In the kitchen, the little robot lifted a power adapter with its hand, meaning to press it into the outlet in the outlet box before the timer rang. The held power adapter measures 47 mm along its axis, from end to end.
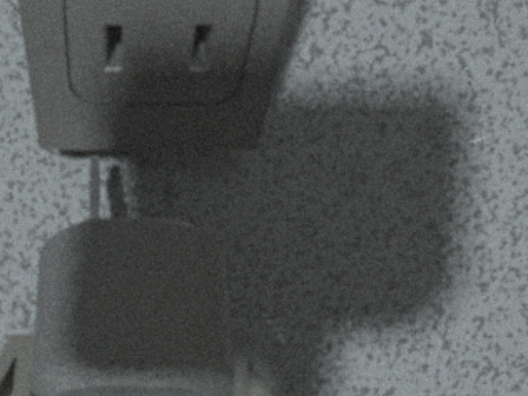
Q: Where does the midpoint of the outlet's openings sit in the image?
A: (157, 48)

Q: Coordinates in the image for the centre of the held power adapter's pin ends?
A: (130, 166)

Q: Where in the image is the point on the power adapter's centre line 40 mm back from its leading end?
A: (131, 370)

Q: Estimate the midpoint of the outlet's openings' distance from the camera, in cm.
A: 10.8 cm

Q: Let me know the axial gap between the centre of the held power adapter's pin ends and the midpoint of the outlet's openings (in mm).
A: 1.1 mm

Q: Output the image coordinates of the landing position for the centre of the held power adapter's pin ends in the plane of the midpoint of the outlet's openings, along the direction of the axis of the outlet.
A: (130, 161)

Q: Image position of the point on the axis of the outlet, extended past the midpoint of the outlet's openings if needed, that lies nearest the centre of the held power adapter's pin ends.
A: (157, 53)

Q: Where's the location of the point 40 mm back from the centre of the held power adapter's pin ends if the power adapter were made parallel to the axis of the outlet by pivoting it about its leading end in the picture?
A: (131, 370)

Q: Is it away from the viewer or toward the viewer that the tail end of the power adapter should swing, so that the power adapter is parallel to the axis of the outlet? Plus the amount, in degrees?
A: 0 degrees

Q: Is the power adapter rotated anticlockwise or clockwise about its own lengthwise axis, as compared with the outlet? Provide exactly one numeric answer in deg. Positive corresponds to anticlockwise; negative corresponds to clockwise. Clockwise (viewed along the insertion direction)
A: 0

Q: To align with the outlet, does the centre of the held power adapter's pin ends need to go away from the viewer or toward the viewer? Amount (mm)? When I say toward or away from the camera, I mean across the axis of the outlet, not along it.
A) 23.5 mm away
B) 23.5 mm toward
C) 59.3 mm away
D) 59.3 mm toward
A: B

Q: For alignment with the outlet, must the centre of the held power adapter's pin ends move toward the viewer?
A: Yes
